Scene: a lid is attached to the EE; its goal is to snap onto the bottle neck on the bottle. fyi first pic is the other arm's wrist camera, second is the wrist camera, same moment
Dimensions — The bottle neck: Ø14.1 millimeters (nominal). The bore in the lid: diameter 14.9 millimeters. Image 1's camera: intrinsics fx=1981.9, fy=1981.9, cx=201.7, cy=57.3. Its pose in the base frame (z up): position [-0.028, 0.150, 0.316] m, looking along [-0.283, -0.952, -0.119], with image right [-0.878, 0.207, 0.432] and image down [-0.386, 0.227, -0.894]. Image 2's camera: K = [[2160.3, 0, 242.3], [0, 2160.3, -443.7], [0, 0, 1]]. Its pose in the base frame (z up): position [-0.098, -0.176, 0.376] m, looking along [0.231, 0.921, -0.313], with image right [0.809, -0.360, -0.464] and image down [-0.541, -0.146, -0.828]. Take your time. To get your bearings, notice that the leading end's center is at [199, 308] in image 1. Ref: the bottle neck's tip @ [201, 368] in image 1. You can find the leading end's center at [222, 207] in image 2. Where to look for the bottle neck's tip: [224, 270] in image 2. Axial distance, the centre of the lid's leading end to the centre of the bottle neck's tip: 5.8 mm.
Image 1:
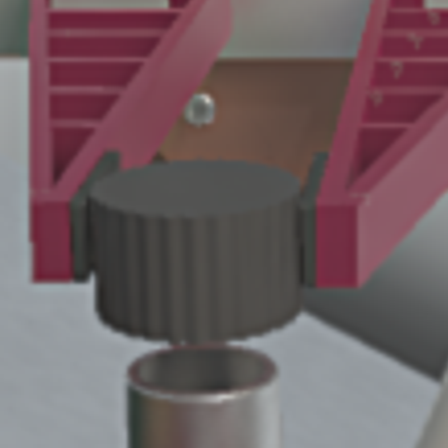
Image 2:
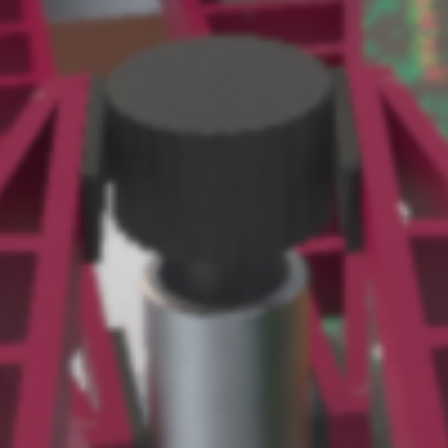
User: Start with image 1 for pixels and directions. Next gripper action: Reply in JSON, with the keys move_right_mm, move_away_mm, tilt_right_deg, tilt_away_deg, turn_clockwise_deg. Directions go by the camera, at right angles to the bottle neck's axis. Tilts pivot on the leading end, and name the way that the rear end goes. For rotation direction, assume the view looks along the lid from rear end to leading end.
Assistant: {"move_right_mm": 0.0, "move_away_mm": 0.0, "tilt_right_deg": 0, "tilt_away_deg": 0, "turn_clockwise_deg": 0}
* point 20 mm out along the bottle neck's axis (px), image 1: [195, 156]
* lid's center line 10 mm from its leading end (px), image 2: [218, 97]
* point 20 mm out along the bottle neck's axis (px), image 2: [217, 50]
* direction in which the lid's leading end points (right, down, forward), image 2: [0.03, 0.98, 0.20]
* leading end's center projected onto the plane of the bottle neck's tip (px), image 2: [224, 270]
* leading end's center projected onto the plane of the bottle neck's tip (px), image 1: [201, 368]
